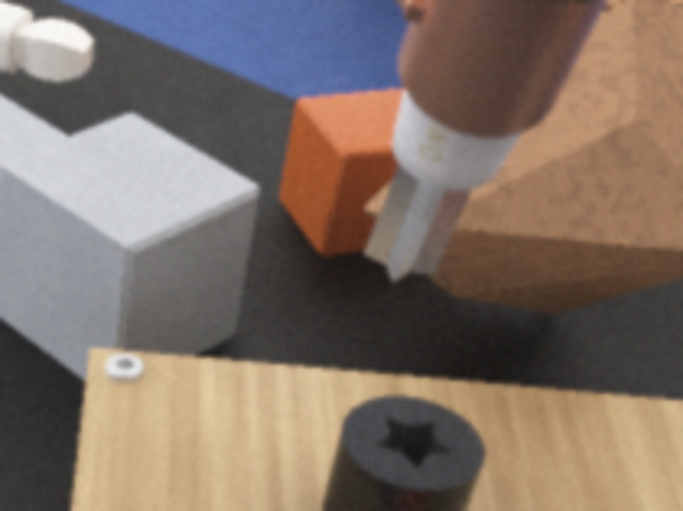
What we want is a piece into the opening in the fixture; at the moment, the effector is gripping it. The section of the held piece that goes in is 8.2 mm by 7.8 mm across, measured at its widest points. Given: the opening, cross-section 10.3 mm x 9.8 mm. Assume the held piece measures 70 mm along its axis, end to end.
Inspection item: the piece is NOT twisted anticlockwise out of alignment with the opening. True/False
True

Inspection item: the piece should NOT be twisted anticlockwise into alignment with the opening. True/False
False

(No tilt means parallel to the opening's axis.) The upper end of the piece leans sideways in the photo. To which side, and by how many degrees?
Right, 6°

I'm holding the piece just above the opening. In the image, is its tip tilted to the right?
No

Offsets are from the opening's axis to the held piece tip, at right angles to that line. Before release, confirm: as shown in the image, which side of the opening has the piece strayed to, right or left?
Left

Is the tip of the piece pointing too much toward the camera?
No
